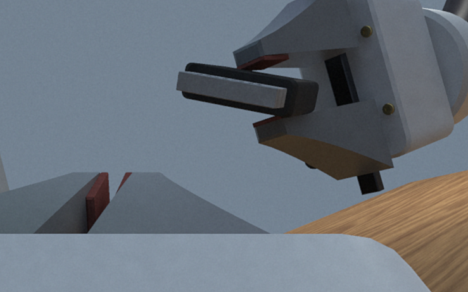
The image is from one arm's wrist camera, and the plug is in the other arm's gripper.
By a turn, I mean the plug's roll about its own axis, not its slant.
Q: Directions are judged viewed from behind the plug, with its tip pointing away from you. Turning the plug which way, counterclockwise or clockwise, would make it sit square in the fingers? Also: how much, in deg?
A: clockwise, 28°

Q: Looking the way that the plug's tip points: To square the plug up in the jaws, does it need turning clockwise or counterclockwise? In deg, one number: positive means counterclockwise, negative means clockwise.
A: -28

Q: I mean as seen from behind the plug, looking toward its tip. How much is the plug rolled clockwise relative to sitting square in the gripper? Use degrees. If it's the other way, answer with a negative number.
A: -28
